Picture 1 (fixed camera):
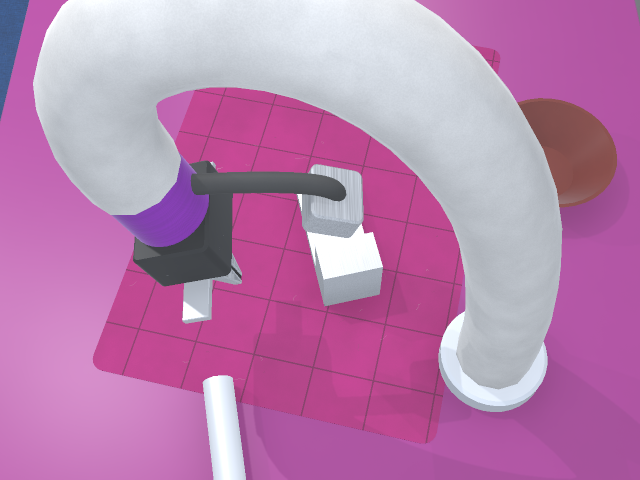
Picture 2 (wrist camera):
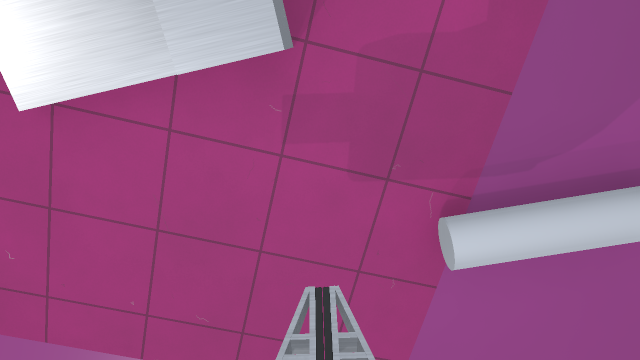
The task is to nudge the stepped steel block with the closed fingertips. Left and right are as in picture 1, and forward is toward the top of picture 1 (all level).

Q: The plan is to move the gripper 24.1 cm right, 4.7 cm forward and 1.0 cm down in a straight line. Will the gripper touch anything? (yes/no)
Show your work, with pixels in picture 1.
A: Path of the gripper's tip: (238, 278) to (529, 231)
Height above the table: 8.4 cm to 7.4 cm
Nothing is in the way.
Answer: no
